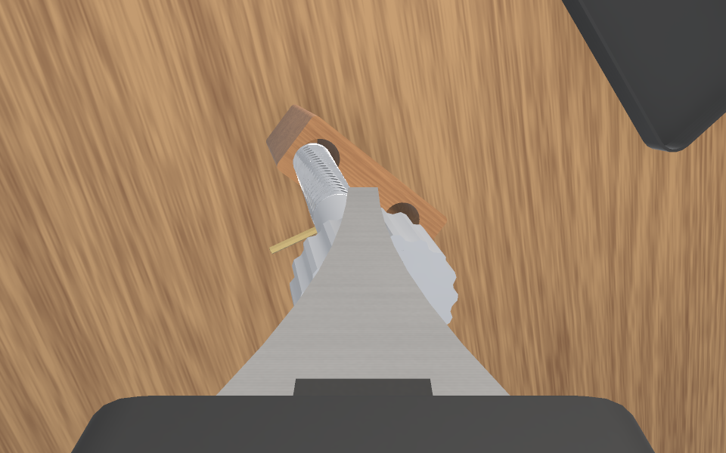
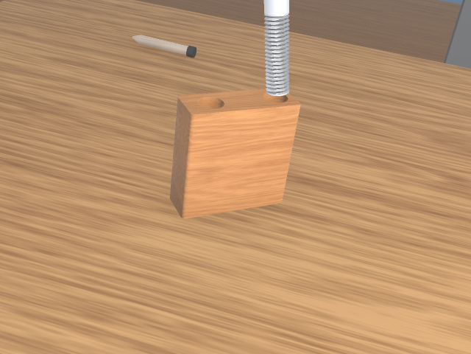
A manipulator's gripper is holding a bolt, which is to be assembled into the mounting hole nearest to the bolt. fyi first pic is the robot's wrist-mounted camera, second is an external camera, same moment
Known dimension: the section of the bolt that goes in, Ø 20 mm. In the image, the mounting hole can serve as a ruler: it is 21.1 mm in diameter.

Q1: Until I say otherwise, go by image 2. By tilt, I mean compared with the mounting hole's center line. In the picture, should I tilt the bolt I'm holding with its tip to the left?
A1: Yes

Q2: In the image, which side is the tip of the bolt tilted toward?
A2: Right

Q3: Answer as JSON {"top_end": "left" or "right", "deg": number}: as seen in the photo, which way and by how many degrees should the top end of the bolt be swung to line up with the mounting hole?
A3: {"top_end": "right", "deg": 9.6}

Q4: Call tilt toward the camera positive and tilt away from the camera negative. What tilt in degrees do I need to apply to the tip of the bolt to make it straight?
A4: -2.9°

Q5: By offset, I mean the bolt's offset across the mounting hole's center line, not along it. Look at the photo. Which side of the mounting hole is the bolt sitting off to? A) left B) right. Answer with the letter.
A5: B

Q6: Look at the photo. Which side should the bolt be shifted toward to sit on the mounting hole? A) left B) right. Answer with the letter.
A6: A

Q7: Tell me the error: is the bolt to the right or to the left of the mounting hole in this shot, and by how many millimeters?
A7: To the right, 1.2 millimeters

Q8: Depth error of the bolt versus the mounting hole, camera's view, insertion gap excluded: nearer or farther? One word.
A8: farther

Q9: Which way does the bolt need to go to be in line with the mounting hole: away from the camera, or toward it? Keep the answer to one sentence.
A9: It needs to go toward the camera.
